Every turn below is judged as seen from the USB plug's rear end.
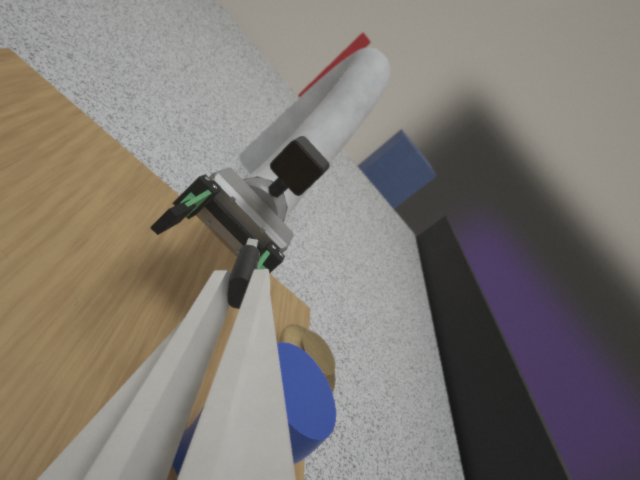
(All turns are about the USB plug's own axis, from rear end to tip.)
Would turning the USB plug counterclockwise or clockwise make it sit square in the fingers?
counterclockwise
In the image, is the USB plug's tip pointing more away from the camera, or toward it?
away
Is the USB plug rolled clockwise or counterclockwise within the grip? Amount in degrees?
clockwise, 12°
